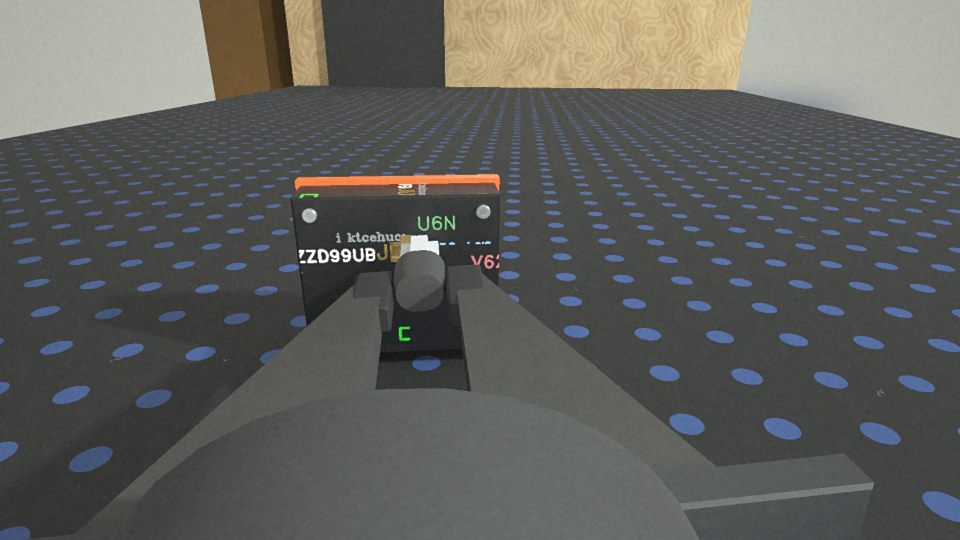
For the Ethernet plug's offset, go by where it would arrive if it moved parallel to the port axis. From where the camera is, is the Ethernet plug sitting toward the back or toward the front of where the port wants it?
front
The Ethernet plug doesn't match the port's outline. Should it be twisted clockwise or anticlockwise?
clockwise
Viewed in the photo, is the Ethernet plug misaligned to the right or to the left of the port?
Right
